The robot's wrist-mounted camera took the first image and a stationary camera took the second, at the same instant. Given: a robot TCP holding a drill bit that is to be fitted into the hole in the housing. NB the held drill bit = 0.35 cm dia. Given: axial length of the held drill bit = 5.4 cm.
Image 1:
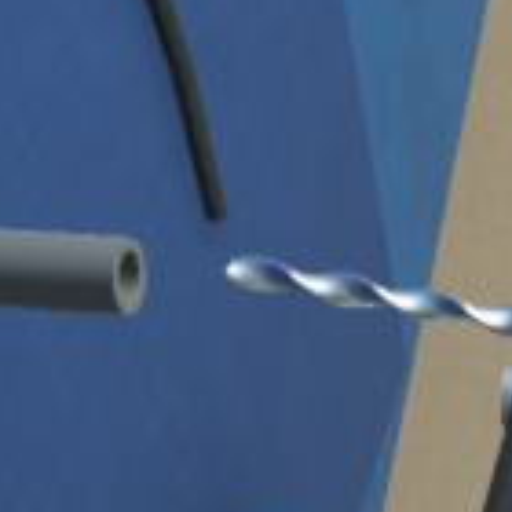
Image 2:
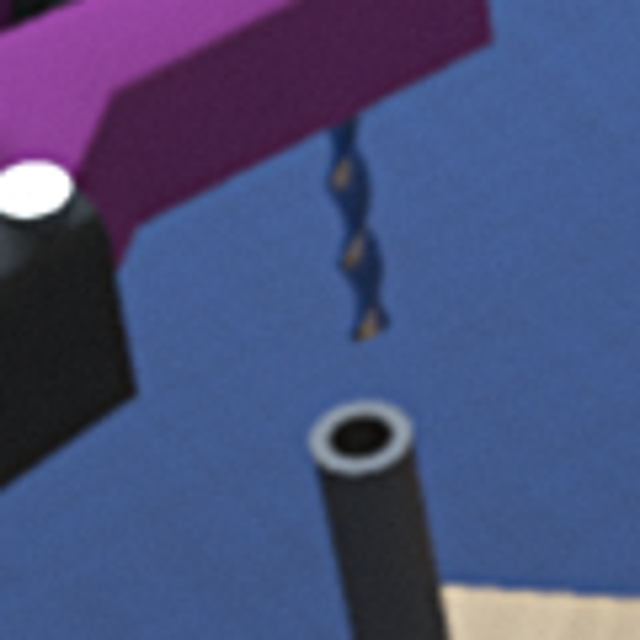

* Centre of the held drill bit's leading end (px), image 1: [232, 268]
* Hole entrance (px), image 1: [130, 276]
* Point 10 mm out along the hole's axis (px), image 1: [229, 282]
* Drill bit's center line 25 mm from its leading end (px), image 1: [480, 315]
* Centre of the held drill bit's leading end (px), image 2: [369, 330]
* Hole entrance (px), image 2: [360, 436]
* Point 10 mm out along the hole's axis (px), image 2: [340, 339]
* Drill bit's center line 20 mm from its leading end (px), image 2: [342, 150]
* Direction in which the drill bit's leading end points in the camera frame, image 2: [-0.03, 0.63, 0.78]
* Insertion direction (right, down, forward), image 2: [0.03, 0.72, 0.70]
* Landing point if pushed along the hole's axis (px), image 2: [388, 423]
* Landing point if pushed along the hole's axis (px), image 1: [138, 262]
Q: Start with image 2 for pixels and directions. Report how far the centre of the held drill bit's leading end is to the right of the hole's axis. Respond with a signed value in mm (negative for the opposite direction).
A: 2.2
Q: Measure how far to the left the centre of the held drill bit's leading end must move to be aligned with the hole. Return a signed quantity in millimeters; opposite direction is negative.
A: 2.2
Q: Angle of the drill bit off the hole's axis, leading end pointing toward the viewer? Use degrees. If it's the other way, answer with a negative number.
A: -7.8
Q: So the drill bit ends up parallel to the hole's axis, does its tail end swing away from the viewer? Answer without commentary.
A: Yes
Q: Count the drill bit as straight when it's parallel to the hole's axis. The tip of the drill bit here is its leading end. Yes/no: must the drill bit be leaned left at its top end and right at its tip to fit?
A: yes
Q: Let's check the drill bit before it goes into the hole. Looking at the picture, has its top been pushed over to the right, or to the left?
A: Right
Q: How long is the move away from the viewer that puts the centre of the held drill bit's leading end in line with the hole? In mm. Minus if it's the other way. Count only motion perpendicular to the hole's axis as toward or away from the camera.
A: -0.9
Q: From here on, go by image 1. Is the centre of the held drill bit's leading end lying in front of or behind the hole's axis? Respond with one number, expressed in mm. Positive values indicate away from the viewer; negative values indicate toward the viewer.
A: 1.9
